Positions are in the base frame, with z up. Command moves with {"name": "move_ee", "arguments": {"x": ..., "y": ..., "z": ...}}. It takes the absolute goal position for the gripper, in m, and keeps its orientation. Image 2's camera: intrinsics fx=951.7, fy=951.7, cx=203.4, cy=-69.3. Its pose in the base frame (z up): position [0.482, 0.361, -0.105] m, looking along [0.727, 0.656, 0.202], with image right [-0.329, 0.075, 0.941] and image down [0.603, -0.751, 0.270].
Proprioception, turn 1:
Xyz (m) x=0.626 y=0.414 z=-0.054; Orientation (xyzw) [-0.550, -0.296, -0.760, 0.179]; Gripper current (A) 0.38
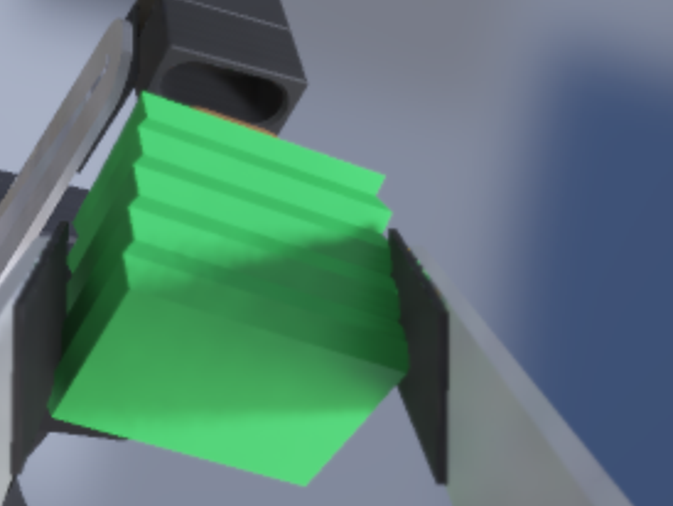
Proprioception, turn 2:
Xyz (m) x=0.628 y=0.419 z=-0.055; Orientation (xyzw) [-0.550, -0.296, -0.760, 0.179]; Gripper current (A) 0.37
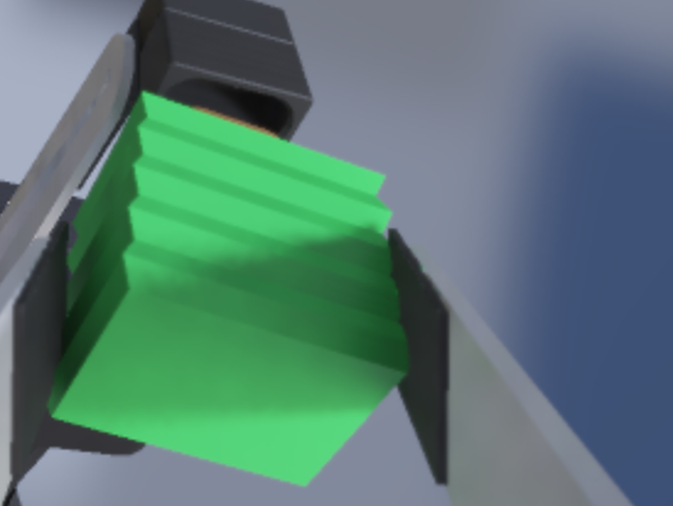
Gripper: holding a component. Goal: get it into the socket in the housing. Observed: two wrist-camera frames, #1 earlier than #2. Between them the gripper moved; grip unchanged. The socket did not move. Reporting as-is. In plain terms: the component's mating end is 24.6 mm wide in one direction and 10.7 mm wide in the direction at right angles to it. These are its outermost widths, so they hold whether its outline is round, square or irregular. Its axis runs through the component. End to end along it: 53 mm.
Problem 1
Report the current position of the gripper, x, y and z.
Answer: x=0.628 y=0.419 z=-0.055
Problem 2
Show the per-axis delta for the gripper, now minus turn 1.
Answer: x=0.002 y=0.005 z=-0.001
